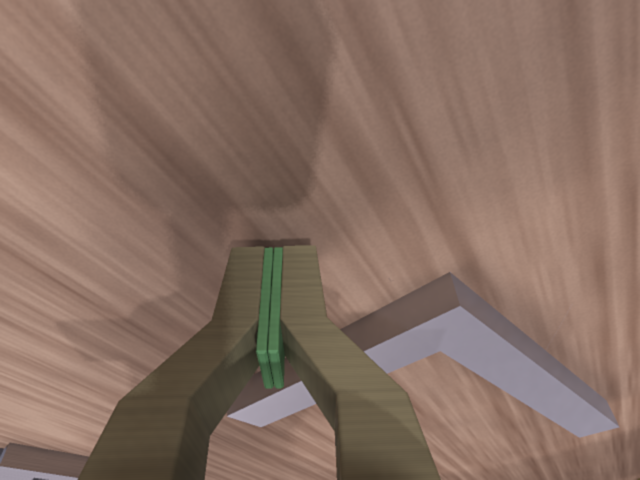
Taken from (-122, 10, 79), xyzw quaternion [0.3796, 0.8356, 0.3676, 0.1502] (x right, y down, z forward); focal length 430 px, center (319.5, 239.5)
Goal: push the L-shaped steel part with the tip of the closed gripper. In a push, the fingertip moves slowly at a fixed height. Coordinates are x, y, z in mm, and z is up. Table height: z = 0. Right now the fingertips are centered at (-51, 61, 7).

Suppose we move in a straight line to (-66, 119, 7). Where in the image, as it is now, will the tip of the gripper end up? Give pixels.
(455, 322)

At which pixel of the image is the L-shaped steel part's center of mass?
(449, 372)

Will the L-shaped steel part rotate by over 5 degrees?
Yes.

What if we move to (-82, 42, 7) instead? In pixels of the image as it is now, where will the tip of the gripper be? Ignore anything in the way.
(297, 155)

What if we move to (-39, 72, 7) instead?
(281, 306)
